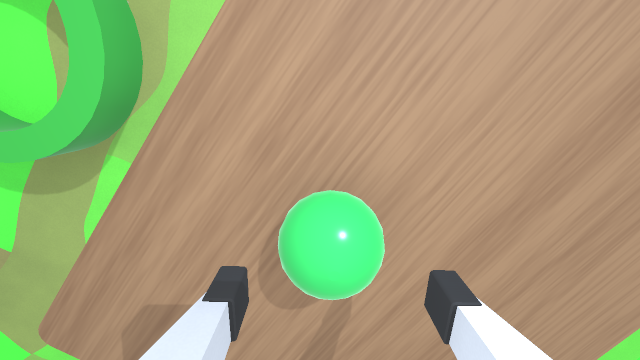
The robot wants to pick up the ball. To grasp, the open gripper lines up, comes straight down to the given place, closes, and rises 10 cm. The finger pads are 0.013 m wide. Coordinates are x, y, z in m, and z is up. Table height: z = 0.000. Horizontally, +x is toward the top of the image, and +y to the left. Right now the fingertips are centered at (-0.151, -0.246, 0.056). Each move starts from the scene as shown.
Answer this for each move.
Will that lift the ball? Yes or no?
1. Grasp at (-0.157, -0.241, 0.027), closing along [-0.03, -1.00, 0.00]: Yes
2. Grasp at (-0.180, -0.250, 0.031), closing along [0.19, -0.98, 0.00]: No
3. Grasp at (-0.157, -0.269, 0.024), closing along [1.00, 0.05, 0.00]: No
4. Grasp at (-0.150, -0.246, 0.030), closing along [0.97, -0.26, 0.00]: Yes
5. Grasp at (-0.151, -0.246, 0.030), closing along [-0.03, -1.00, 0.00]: Yes
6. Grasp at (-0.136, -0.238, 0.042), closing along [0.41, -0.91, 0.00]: No
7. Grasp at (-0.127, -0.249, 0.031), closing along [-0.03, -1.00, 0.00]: No
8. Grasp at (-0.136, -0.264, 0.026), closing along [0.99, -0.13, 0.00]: No
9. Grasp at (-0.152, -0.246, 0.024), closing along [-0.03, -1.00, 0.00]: Yes
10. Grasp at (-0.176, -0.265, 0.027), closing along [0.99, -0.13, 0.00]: No
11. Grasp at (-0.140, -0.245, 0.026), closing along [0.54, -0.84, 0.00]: Yes
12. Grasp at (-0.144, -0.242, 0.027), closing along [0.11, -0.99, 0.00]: Yes
